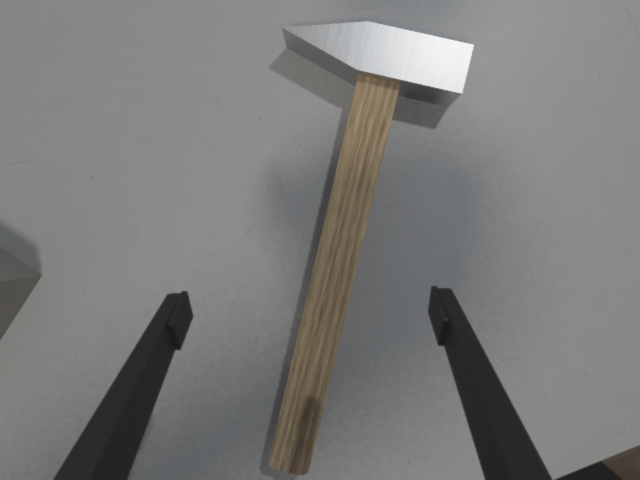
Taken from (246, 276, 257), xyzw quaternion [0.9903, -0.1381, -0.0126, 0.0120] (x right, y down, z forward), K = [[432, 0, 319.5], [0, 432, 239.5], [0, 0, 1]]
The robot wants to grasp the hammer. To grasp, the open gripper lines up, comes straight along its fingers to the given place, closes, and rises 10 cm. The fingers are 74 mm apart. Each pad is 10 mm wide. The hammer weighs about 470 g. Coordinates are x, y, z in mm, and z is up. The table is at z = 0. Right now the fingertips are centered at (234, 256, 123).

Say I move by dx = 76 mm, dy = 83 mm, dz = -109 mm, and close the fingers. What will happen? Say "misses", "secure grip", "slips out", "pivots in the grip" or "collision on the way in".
secure grip

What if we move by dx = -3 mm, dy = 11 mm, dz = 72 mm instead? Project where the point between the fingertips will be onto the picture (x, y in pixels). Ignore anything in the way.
(243, 320)

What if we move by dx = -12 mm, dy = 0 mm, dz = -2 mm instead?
(272, 310)

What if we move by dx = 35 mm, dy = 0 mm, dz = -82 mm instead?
(383, 254)

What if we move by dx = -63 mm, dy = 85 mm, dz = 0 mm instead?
(40, 91)

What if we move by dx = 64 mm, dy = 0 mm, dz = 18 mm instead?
(539, 247)

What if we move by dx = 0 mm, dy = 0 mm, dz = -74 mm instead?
(316, 275)

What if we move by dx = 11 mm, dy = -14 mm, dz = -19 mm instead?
(352, 322)

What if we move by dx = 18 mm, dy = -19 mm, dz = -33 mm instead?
(371, 321)
